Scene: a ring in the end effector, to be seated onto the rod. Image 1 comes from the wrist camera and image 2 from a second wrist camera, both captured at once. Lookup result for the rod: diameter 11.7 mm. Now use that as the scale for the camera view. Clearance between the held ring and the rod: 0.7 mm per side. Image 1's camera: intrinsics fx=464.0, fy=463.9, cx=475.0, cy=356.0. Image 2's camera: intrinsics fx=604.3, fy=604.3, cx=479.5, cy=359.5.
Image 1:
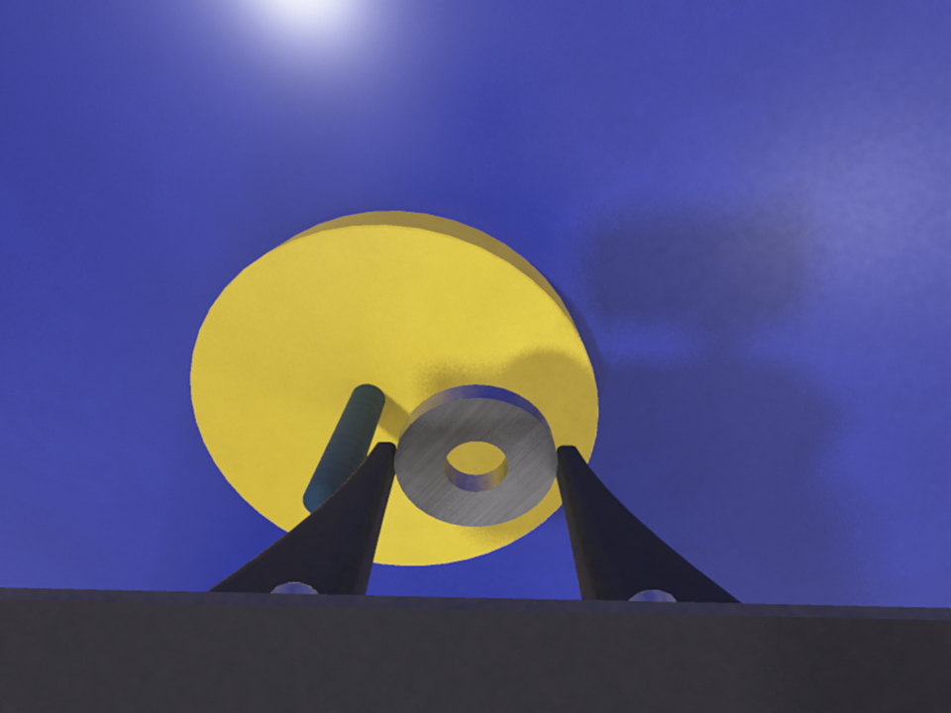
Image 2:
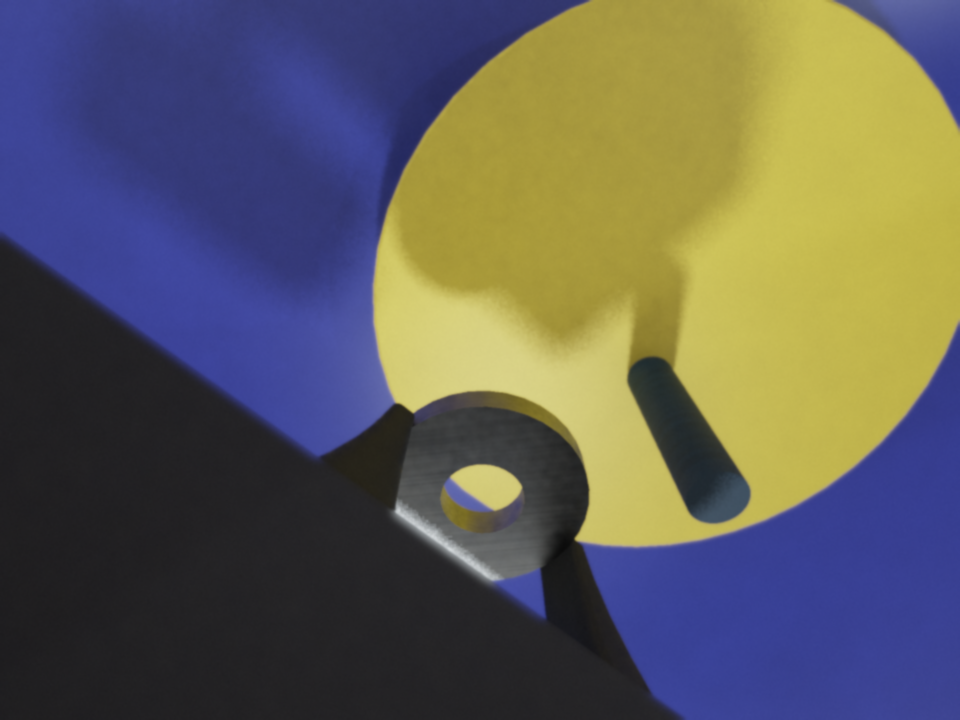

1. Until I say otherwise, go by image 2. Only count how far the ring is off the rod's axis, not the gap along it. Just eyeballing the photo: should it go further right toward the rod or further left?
It should go further right.
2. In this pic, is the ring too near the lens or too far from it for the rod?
Too near
